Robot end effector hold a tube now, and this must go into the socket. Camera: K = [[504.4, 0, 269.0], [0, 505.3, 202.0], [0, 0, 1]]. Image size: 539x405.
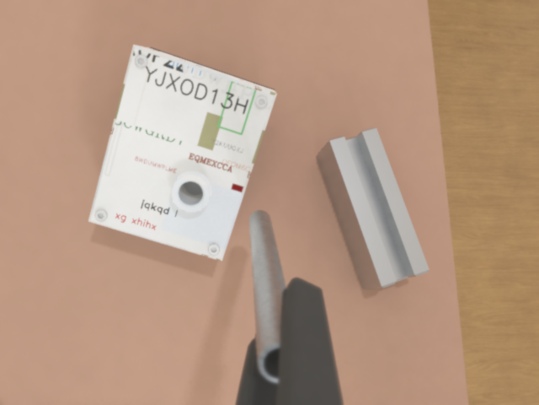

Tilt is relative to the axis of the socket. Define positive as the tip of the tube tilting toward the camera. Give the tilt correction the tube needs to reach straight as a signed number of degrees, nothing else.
2
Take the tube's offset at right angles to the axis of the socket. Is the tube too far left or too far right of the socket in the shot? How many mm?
Right, 33.1 mm
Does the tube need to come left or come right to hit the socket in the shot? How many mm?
Left, 33.1 mm
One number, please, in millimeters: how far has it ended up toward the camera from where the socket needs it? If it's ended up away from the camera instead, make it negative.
-5.3 mm
